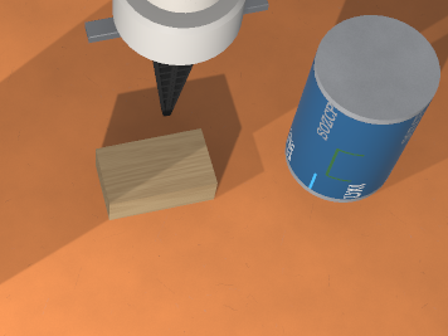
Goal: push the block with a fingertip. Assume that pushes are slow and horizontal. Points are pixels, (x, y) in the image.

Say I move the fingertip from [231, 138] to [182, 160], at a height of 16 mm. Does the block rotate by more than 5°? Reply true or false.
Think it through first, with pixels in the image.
In the image, it goes mostly left.
The center of mass is at [155, 174].
The push's line passes through the center of mass.
Pushing left, through the center of mass, slides it with almost no turn.
Answer: false
